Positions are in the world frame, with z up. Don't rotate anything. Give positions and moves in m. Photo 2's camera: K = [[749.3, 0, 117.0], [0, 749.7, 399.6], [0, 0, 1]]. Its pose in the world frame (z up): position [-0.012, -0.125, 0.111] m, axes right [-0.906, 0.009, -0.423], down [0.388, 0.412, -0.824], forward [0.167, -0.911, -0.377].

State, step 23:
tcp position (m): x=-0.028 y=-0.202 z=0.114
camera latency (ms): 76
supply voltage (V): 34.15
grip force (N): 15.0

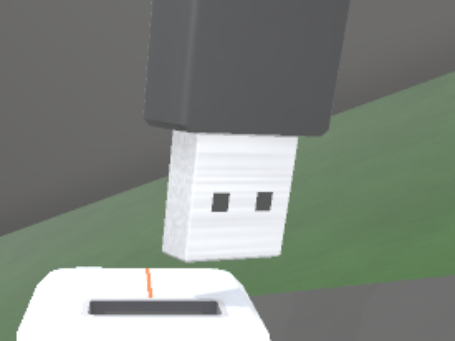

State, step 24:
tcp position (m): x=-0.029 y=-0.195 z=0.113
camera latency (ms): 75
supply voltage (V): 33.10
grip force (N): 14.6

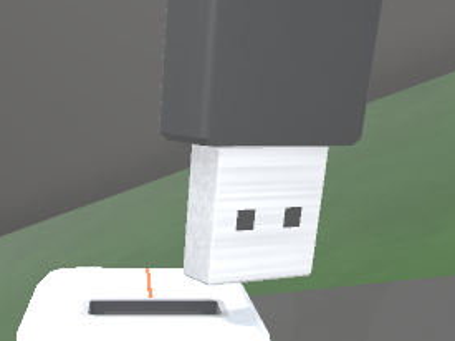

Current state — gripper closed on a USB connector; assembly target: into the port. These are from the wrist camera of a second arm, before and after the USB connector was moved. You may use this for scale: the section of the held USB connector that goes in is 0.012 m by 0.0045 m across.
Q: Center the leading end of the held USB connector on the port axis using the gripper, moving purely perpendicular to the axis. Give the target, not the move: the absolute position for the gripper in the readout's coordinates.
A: x=-0.021 y=-0.196 z=0.117
